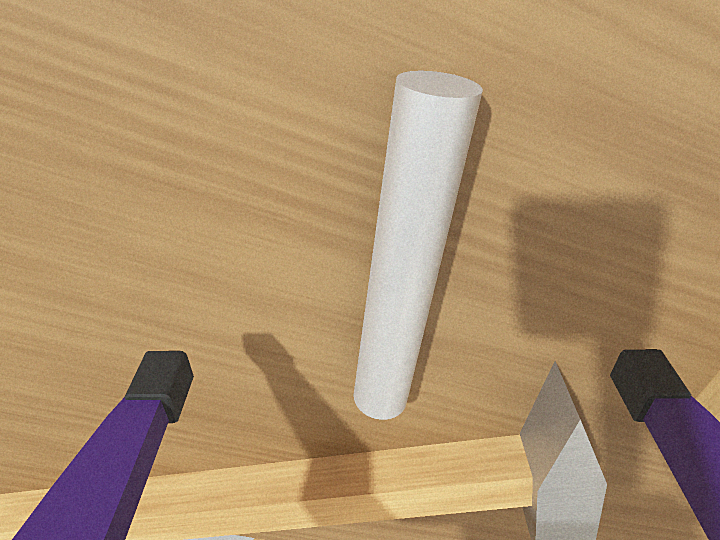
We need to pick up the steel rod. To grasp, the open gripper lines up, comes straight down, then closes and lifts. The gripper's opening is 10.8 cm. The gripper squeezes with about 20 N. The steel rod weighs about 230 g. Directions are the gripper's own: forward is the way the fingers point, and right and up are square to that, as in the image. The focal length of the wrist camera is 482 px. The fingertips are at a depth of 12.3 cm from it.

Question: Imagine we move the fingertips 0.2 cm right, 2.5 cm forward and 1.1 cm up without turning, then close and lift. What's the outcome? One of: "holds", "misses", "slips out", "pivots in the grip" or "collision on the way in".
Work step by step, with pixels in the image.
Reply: Open fingertips: (213, 270) and (594, 268)
Their height above the table: 0.7 cm
Way in: clear.
The fingers overlap it by 1.1 cm from their tips.
Width at the pads: 1.8 cm
Once gripped, the pads press on it about 5° from head-on.
Weight: about 230 g
Center of mass: (402, 277), 0.1 cm horizontally from the middle of where it's gripped
The pads can hold that.
Answer: holds

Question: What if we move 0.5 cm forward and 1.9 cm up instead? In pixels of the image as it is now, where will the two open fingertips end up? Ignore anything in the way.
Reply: (179, 294) and (630, 293)
